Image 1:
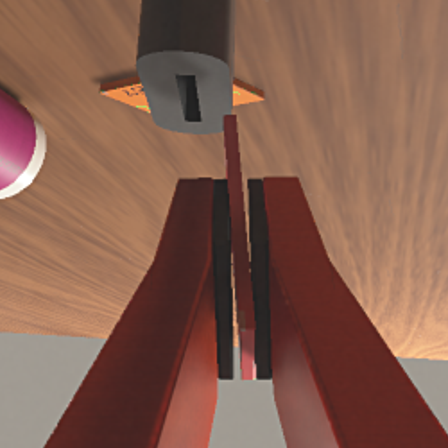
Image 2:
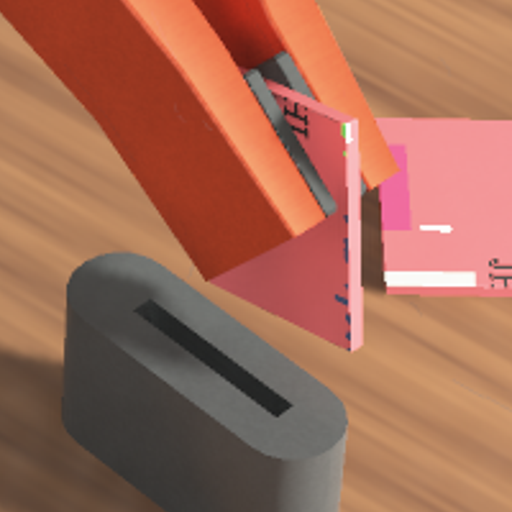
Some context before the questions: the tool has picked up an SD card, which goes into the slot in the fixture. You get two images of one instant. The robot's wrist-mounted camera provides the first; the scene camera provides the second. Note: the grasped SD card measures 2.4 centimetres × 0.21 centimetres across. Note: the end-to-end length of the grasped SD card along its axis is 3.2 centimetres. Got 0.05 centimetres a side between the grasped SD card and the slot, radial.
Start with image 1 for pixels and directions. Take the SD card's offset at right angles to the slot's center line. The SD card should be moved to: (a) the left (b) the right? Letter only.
a
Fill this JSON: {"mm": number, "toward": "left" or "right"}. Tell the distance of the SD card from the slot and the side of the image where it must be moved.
{"mm": 7.2, "toward": "left"}
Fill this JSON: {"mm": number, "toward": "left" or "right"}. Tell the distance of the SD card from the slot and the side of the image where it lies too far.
{"mm": 7.2, "toward": "right"}
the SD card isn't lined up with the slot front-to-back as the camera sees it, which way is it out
back, away from the camera
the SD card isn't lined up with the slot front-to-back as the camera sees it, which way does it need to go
forward, toward the camera
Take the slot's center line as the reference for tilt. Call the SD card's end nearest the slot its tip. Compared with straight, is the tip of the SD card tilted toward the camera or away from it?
The tip is tilted 13° away from the camera.
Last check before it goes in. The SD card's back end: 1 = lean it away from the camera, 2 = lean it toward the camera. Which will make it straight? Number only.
1
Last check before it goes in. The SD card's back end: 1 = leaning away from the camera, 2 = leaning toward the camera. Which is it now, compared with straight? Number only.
2
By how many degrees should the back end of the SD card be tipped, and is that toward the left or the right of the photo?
6°, toward the left.
